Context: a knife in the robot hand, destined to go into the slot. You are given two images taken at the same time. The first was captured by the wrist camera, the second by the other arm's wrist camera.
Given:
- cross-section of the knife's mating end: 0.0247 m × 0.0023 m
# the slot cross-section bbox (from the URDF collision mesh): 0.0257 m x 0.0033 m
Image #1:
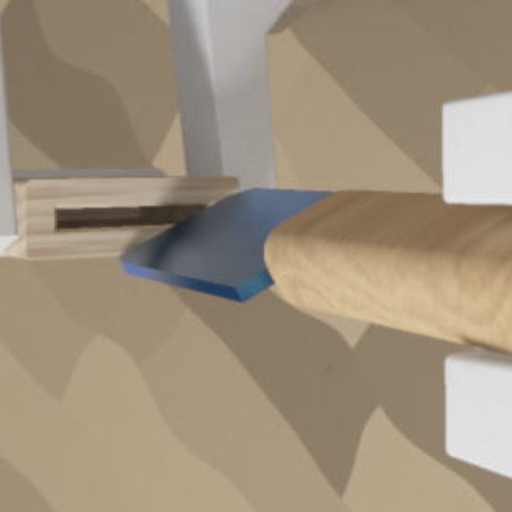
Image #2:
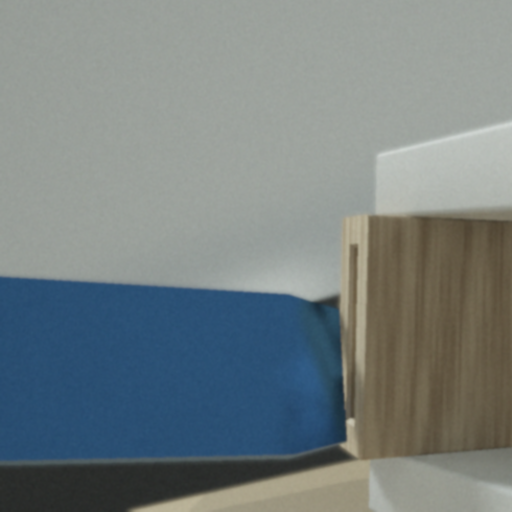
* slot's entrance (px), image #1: [138, 216]
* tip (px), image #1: [177, 227]
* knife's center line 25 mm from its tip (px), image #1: [228, 234]
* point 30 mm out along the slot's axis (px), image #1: [208, 221]
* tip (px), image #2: [342, 374]
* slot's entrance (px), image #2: [351, 333]
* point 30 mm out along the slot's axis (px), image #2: [134, 337]
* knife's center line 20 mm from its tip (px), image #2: [204, 371]
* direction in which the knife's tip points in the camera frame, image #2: [0.90, 0.08, 0.42]
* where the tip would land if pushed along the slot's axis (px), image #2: [346, 373]
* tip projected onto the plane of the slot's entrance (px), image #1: [175, 227]

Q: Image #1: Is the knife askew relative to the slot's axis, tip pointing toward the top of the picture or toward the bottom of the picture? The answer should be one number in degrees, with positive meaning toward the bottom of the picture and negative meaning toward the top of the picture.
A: -1

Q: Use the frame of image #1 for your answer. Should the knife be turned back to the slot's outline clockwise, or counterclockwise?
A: clockwise

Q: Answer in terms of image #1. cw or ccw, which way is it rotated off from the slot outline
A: ccw

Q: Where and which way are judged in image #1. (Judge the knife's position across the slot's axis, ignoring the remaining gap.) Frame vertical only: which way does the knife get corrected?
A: Toward the top

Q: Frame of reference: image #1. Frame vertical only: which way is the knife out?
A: Toward the bottom

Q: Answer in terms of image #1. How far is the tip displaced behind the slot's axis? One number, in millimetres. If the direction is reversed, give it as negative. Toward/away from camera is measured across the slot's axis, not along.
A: 6

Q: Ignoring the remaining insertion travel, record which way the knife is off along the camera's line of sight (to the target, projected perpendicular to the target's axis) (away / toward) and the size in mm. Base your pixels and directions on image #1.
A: Away, 6 mm

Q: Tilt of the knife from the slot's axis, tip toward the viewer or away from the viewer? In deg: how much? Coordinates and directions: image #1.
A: away, 3°

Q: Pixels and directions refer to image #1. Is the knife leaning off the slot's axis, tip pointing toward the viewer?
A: no

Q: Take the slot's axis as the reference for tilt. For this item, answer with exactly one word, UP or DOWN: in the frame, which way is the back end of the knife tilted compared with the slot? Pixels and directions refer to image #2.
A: UP
